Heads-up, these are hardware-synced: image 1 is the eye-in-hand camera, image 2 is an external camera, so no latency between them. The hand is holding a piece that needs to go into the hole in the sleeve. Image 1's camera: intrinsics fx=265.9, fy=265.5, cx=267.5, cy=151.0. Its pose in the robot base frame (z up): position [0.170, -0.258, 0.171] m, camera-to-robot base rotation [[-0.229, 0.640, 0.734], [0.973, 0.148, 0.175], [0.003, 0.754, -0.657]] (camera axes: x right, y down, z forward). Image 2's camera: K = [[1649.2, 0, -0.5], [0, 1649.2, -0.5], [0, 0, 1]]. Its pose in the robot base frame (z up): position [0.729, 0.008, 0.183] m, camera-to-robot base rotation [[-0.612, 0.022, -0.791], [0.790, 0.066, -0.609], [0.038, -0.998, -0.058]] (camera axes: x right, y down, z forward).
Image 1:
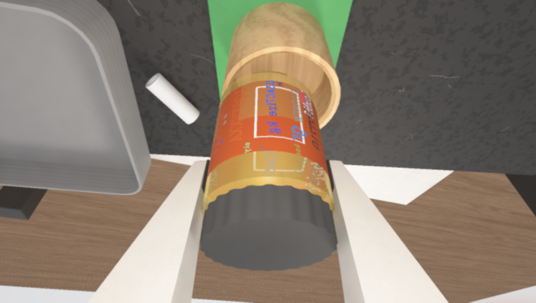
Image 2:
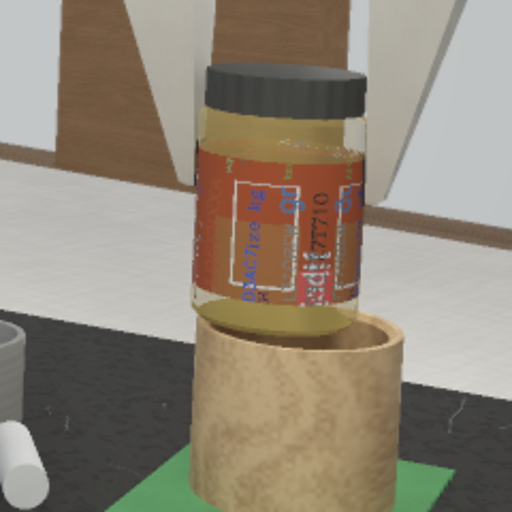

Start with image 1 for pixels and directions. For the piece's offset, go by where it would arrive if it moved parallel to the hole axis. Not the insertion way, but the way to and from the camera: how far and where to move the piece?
3.5 mm closer to the camera
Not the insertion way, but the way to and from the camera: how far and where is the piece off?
3.5 mm too far from the camera
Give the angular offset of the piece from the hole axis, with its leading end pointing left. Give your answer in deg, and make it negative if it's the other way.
0.2
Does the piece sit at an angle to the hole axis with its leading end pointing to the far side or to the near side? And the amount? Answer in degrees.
0.0°
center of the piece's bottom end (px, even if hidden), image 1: (267, 110)
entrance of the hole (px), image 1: (280, 102)
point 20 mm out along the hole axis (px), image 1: (282, 127)
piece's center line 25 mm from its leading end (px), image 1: (267, 143)
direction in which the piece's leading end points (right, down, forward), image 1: [-0.01, -0.75, 0.66]
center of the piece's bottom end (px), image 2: (273, 316)
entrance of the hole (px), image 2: (299, 324)
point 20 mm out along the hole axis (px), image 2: (302, 262)
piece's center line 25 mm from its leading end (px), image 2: (277, 238)
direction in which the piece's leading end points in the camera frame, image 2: [-0.04, 1.00, 0.06]
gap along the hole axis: 2.5 mm
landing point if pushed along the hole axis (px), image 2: (272, 323)
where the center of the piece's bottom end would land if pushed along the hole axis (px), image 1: (267, 107)
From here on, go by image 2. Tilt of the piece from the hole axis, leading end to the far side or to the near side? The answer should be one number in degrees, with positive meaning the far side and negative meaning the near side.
0.1
